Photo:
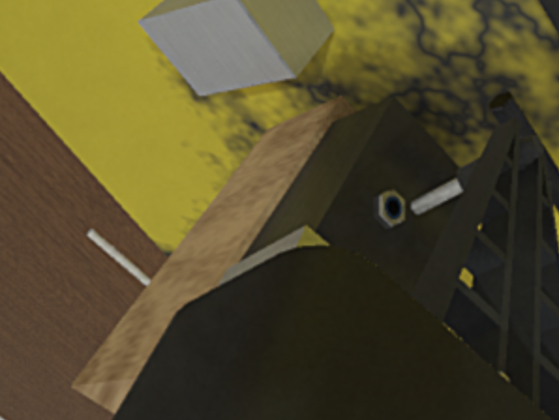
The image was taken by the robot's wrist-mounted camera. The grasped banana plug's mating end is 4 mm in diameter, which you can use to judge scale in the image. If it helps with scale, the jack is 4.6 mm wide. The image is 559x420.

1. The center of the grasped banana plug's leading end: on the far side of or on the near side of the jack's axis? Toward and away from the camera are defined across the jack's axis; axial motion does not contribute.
Near side
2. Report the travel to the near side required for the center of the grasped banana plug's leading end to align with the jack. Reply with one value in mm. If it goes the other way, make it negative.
-2.2
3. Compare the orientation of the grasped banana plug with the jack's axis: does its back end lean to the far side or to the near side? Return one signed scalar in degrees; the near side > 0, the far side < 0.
-8.8
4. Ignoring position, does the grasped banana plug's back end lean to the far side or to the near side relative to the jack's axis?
Far side
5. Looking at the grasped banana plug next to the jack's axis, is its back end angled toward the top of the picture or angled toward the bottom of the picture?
Up
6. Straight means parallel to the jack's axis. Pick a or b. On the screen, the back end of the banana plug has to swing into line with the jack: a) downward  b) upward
a
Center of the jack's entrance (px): (393, 207)
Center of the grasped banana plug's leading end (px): (414, 208)
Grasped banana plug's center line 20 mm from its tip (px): (472, 178)
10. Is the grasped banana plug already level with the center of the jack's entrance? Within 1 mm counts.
No
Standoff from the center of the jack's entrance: 10.1 mm
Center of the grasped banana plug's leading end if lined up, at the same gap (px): (418, 200)
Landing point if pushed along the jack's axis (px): (389, 215)
